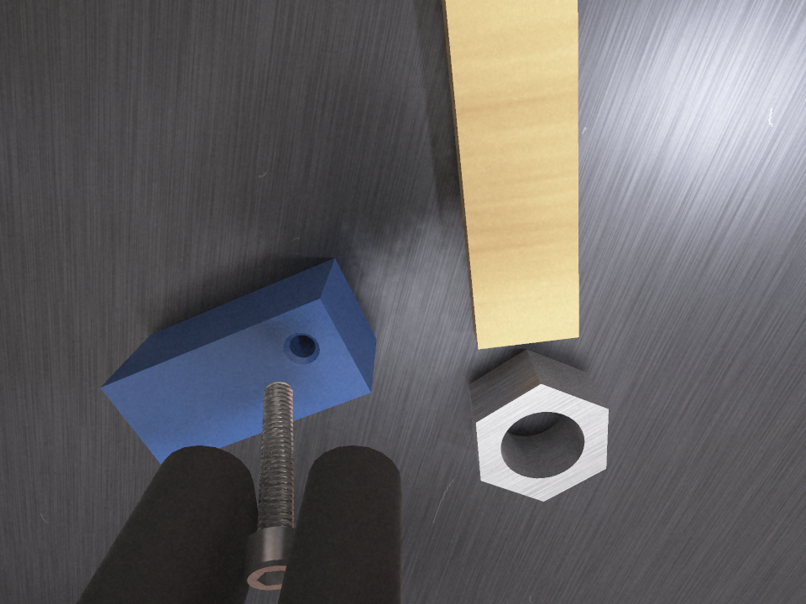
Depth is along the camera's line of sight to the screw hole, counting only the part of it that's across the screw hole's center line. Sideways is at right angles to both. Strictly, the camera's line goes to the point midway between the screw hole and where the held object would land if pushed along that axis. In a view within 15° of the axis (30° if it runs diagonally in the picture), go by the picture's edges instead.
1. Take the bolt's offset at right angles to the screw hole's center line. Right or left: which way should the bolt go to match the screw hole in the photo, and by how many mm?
Right, 1 mm

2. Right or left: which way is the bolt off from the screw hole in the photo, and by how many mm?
Left, 1 mm

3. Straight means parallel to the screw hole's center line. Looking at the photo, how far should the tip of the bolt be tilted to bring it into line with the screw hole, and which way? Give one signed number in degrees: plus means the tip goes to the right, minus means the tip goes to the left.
15°

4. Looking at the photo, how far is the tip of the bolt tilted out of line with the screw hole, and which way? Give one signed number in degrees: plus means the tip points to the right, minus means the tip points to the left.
-15°

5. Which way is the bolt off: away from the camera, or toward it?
toward

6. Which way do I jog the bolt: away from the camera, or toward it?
away

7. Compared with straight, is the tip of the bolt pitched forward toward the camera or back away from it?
The tip is pitched forward toward the camera.

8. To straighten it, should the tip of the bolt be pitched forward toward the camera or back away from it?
The tip should be pitched back away from the camera.
